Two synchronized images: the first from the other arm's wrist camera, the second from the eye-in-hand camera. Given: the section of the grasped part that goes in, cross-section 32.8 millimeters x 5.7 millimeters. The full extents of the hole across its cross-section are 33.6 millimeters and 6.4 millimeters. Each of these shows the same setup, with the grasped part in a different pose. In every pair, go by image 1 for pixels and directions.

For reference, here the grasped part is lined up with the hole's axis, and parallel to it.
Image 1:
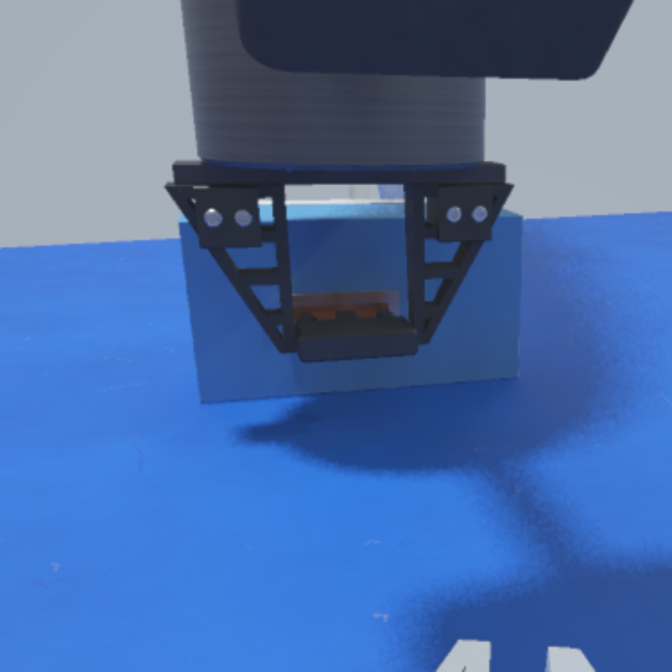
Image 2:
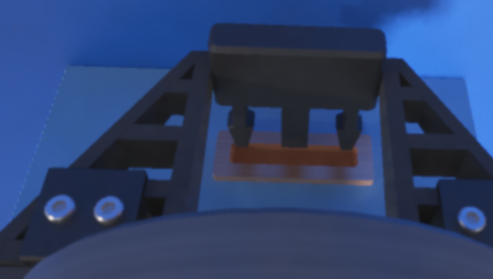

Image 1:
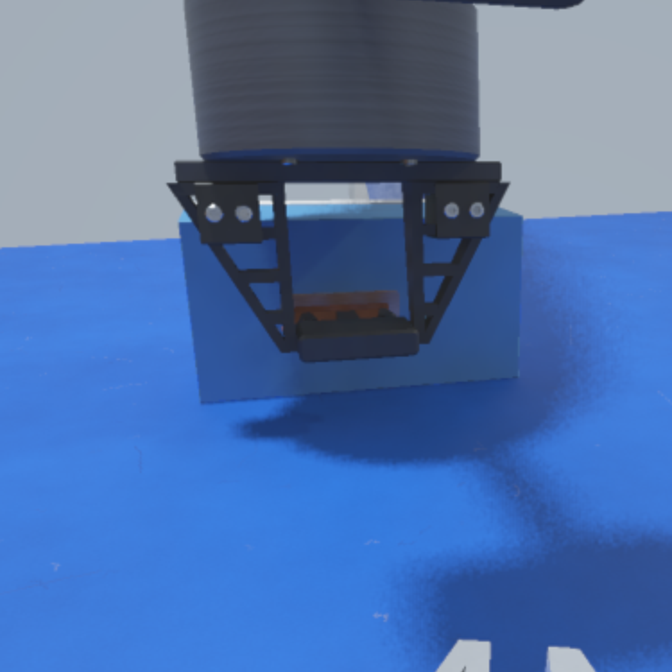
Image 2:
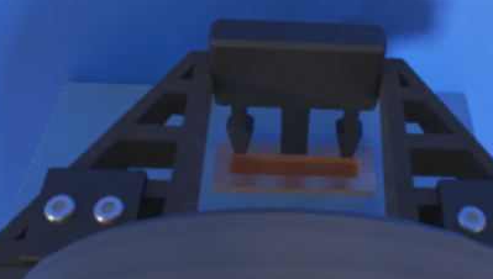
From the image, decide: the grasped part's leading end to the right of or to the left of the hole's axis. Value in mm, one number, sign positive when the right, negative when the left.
0
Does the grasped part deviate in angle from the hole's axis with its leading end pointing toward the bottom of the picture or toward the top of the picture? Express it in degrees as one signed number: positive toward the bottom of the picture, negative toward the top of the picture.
0.2
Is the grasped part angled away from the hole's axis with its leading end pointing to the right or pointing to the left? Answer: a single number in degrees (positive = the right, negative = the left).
0.2
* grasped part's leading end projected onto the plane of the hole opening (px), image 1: [342, 313]

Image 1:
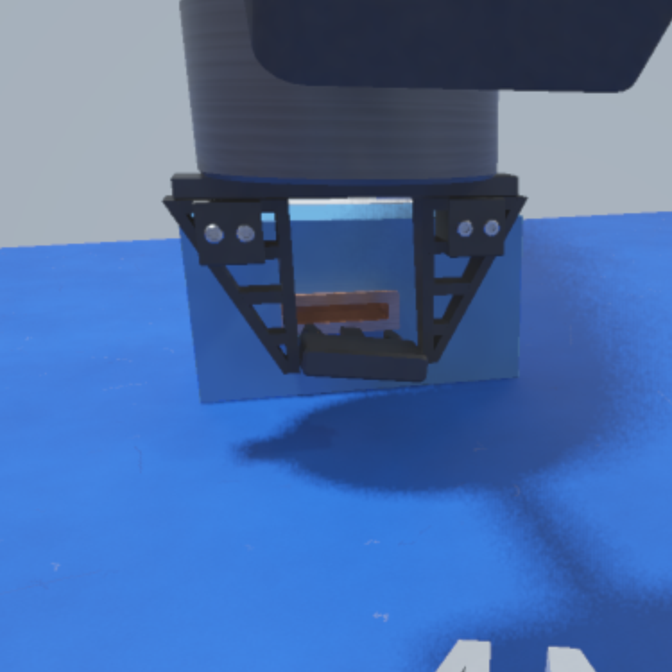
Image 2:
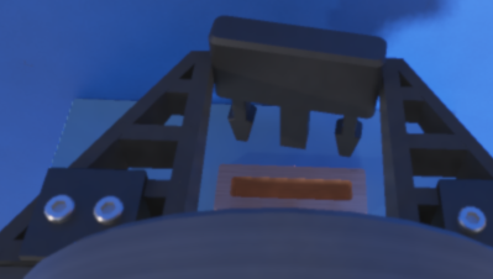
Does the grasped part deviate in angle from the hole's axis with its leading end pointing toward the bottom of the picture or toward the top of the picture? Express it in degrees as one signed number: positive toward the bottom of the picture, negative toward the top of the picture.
0.2
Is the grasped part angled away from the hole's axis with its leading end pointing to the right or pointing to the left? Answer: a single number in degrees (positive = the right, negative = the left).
-0.6
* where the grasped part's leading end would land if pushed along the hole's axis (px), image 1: [342, 321]
